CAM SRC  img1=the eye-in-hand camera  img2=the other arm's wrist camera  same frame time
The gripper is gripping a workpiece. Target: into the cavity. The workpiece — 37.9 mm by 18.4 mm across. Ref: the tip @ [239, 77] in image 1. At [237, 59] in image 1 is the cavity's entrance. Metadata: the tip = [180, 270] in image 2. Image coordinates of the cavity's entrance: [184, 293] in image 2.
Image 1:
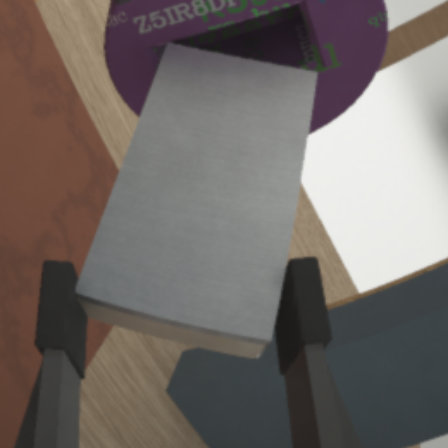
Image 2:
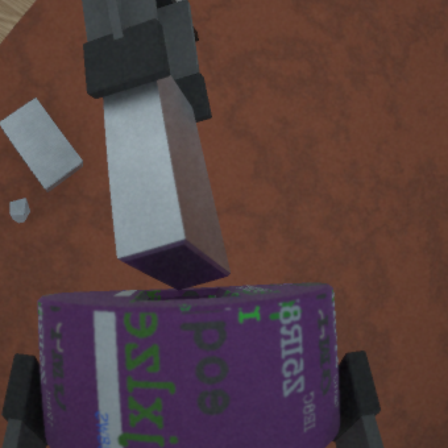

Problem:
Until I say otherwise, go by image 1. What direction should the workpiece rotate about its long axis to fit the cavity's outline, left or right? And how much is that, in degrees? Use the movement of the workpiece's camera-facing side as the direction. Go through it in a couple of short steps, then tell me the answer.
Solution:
Across its tip, its midline runs from [172, 63] to [308, 90]
Matched to the cavity, that would run from [177, 79] to [307, 73]
So it's rolled about 22° right
Answer: left, 22 degrees
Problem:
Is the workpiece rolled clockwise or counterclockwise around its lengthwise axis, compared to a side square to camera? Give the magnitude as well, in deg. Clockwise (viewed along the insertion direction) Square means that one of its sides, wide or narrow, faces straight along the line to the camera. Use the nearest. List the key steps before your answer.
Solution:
Across its tip, its midline runs from [172, 63] to [308, 90]
Square to the camera, that would run from [172, 60] to [307, 92]
So it's rolled about 4° counterclockwise
Answer: counterclockwise, 4 degrees
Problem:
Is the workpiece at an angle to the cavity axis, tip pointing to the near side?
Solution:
yes
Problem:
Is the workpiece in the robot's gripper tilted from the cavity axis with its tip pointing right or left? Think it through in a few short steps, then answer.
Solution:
Tip at [239, 77]
50 mm back along its center line: [192, 255]
If it were straight, that would be at [259, 237]
The difference has a component of 71.9 px left
At about 4.94 px/mm, that's 71.9 / 4.94 = 14.6 mm
Its back end leans asin(14.6 / 50) = 17° that way, so its tip points right
Answer: right
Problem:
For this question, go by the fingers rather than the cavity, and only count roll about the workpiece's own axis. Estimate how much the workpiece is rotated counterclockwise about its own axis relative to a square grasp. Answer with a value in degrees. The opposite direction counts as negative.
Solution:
+1
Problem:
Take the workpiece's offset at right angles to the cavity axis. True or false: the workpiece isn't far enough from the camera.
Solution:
False
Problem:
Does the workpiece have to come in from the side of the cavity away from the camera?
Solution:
Yes
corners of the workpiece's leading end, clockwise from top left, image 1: [172, 43], [313, 70], [303, 107], [172, 81]
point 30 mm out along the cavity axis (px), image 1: [247, 140]
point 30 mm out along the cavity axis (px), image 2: [179, 188]
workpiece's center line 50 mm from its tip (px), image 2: [156, 127]
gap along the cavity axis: 6.6 mm
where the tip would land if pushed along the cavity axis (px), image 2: [181, 294]
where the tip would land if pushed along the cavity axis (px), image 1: [237, 61]
